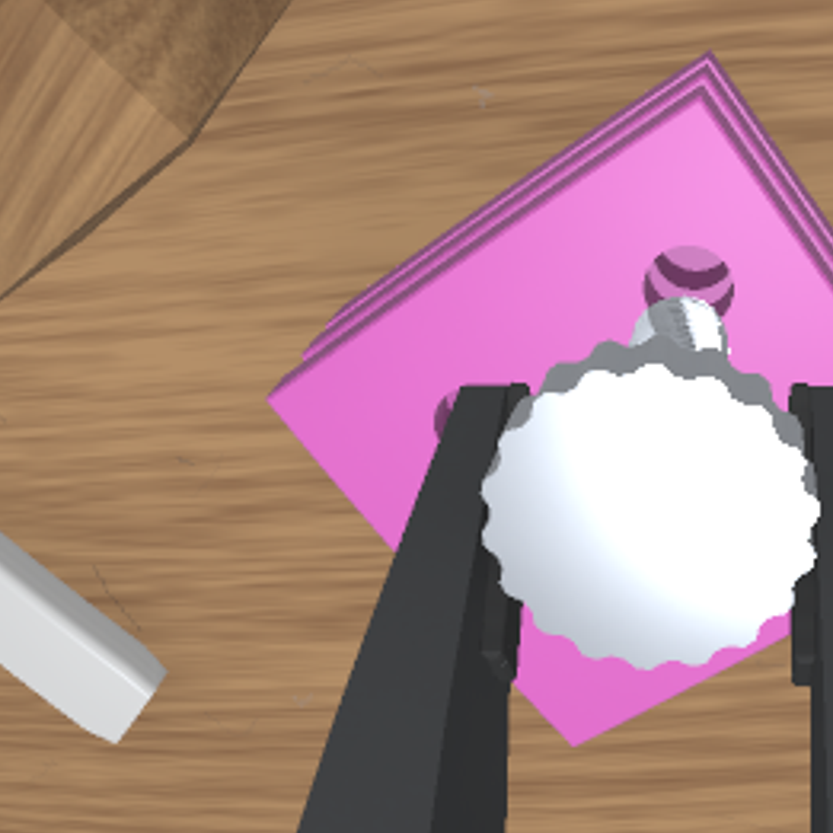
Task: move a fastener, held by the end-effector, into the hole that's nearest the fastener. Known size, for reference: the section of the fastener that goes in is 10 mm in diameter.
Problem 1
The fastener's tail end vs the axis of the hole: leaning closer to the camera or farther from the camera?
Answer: Closer

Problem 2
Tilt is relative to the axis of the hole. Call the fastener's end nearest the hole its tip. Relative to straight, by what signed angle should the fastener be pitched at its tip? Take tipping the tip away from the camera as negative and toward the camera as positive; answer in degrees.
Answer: +4°

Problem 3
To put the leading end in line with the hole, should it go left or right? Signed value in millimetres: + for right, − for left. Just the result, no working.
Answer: 0.0

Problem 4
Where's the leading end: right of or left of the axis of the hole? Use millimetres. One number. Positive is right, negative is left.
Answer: 0.0

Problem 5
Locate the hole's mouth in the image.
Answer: (688,288)

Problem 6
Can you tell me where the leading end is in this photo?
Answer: (680,341)

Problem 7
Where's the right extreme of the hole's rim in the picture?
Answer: (733,295)

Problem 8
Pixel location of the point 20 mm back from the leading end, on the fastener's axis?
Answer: (668,411)

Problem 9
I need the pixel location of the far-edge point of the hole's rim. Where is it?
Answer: (682,330)

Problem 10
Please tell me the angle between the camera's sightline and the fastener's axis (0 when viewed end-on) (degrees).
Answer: 18

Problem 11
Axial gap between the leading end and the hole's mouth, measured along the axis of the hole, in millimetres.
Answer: 15.5 mm

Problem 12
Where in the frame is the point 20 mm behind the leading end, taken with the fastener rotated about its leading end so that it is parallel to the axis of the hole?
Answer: (668,427)

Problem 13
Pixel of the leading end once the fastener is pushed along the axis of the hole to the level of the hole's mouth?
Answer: (688,289)

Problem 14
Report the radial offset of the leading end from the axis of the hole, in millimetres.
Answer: 0.1
